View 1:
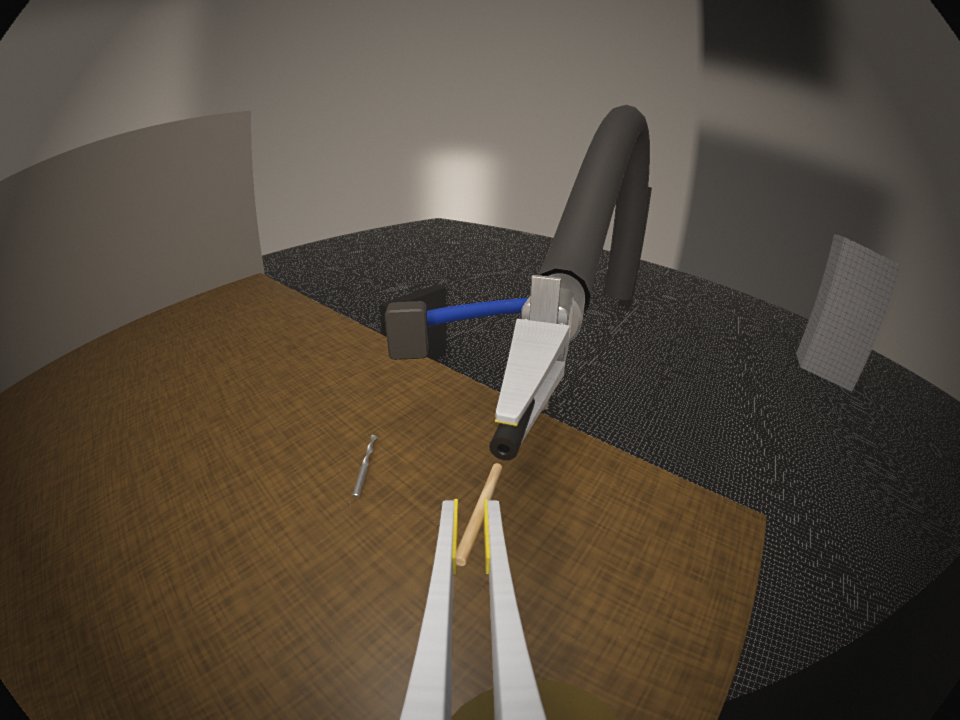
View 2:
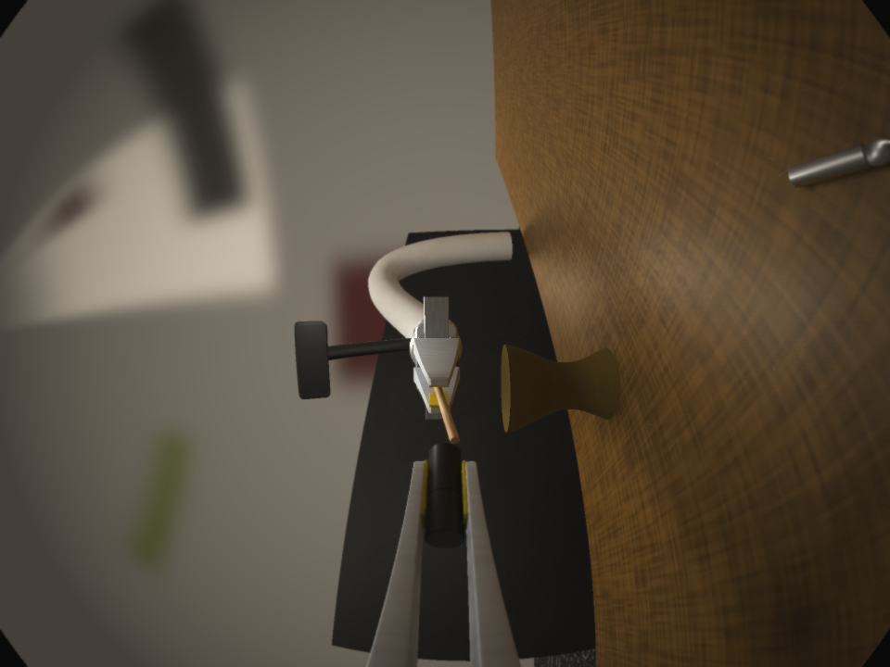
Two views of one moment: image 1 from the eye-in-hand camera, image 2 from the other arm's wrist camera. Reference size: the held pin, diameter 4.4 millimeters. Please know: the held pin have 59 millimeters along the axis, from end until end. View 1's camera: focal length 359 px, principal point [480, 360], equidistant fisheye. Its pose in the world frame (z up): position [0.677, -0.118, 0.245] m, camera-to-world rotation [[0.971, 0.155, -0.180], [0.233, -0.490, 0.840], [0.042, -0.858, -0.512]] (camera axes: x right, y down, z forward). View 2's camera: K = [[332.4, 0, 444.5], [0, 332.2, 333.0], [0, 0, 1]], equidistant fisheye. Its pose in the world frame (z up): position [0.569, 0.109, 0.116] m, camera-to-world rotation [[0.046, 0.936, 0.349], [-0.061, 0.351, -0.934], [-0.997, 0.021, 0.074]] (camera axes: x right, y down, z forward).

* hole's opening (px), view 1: [503, 449]
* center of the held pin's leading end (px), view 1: [497, 467]
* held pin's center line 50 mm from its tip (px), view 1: [467, 543]
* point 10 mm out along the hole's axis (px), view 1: [497, 463]
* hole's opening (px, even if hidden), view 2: [445, 453]
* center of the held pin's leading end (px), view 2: [455, 440]
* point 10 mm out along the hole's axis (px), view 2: [445, 438]
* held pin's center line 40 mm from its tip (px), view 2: [440, 394]
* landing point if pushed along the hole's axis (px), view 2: [455, 453]
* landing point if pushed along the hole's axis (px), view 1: [502, 456]

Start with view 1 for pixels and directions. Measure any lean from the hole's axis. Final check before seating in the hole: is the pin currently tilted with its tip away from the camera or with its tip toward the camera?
It is tilted with its tip 11° away from the camera.

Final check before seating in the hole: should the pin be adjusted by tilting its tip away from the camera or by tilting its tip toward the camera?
It should be adjusted by tilting its tip 11° toward the camera.

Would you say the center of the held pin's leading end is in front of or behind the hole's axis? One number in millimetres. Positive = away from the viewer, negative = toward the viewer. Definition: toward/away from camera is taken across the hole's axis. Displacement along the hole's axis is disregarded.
4

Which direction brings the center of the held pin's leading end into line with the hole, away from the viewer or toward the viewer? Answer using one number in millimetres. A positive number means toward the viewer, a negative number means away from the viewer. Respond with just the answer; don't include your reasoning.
4

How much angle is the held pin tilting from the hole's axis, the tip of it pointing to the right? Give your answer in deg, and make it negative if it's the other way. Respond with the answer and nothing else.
-1
